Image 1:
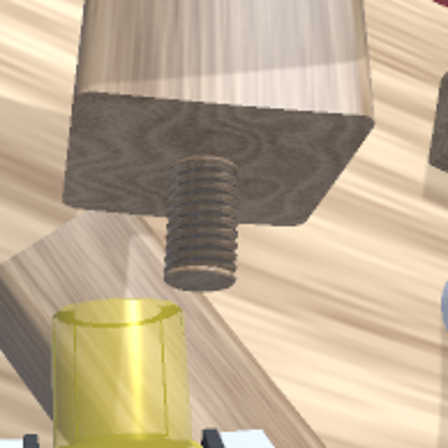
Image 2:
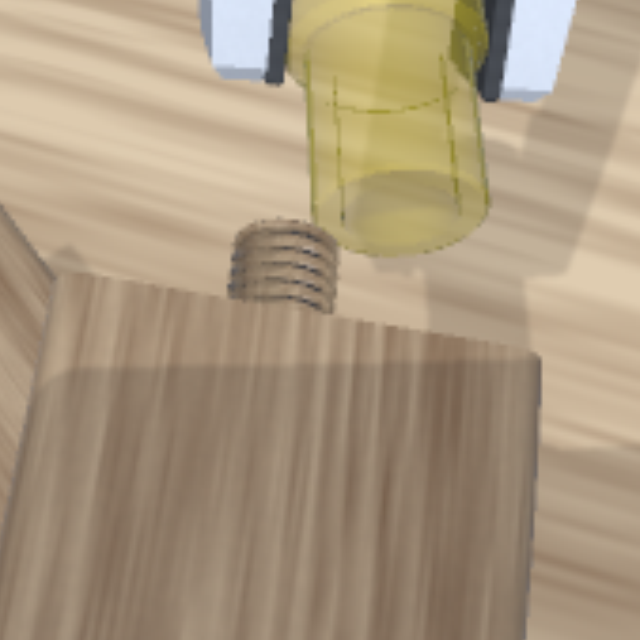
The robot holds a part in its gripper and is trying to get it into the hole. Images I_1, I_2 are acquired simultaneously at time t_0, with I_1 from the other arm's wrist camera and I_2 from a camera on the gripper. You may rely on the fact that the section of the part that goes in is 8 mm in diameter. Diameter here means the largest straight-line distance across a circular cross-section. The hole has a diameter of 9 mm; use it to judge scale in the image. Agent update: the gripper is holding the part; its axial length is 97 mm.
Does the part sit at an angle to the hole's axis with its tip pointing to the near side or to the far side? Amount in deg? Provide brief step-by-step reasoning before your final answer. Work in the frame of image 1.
Tip at [199, 282]
30 mm back along its center line: [207, 43]
If it were straight, that would be at [176, 40]
The difference has a component of 4.0 px to the far side
At about 4.24 px/mm, that's 4.0 / 4.24 = 0.9 mm
Its back end leans asin(0.9 / 30) = 2° that way, so its tip points to the near side
Final answer: 2° to the near side

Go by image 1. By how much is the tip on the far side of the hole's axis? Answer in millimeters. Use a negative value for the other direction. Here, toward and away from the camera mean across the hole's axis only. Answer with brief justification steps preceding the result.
Image 1: tip at [199, 282], hole at [117, 313]
Image 2: tip at [287, 244], hole at [401, 215]
Let g be the gap along the axis, d the offset away from image 1's camera, and s the offset to the right in image 1
s ≈ 8.7 mm
In image 1 it looks 2.8 mm out along the axis: 0.97 g - 0.25 d + 0.01 s = 2.8
In image 2 it looks 1.4 mm out along the axis: 0.86 g + 0.46 d - 0.21 s = 1.4
Solving: g = 3.1 mm, d = 1.2 mm
Final answer: 1.2

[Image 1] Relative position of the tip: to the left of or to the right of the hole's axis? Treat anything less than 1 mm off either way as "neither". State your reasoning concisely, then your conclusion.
Tip at [199, 282], hole at [117, 313]
Gap along the axis ≈ 3.1 mm
Pushed straight in, it lands at [201, 309]
Its miss has a component of 84.5 px right
Scale that way ≈ 9.71 px/mm
Offset = 84.5 / 9.71 = 8.7 mm
Final answer: Right

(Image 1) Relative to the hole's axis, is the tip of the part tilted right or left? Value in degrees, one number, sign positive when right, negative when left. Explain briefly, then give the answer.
Tip at [199, 282]
30 mm back along its center line: [207, 43]
If it were straight, that would be at [176, 40]
The difference has a component of 31.5 px right
At about 8.27 px/mm, that's 31.5 / 8.27 = 3.8 mm
Its back end leans asin(3.8 / 30) = 7° that way, so its tip points left
Final answer: -7
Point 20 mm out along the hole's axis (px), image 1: [109, 140]
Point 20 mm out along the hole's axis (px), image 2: [417, 466]
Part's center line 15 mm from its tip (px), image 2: [263, 433]
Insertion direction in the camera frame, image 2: [0.07, -0.84, 0.54]
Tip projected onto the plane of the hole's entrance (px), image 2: [286, 208]
